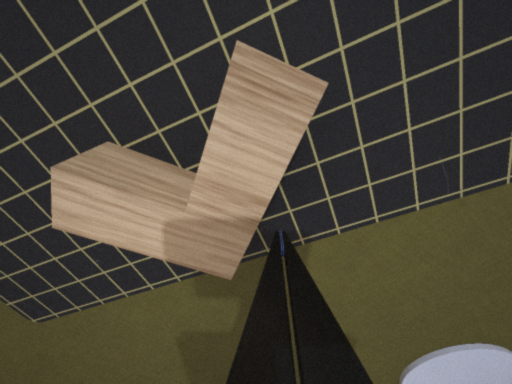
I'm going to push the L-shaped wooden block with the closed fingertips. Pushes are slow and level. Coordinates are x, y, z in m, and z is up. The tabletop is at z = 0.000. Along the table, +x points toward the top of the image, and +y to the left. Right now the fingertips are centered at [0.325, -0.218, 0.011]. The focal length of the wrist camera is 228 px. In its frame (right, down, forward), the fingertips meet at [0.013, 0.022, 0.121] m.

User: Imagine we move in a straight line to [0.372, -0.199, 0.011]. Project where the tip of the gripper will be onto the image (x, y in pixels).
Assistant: [241, 146]

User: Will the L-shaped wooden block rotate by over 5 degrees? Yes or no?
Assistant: Yes
